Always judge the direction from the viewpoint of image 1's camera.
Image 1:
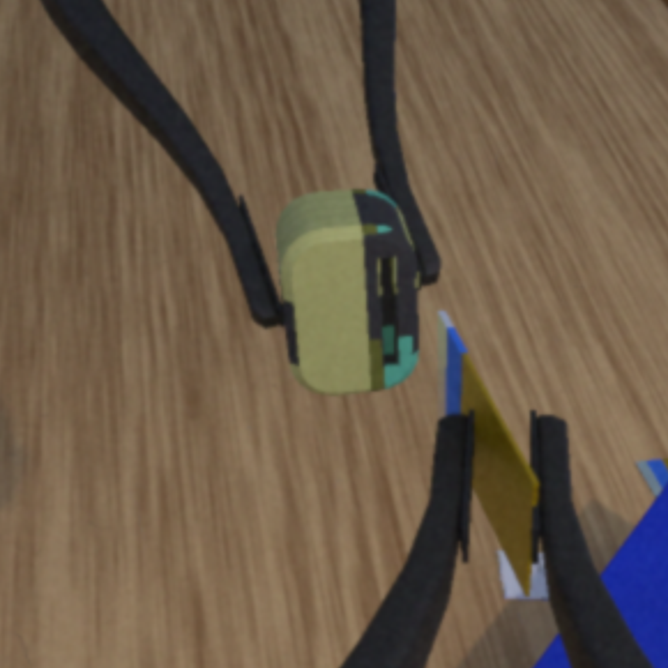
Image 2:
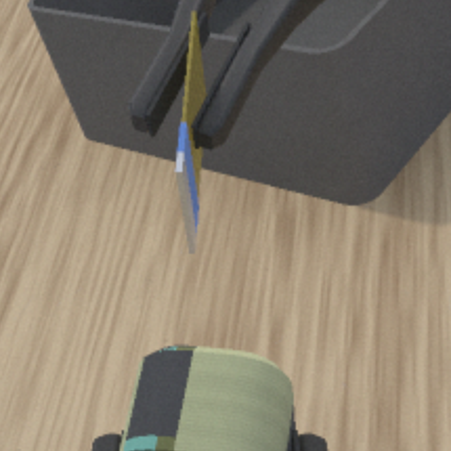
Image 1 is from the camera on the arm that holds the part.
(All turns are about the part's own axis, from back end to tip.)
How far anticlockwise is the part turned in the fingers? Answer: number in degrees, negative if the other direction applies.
-2
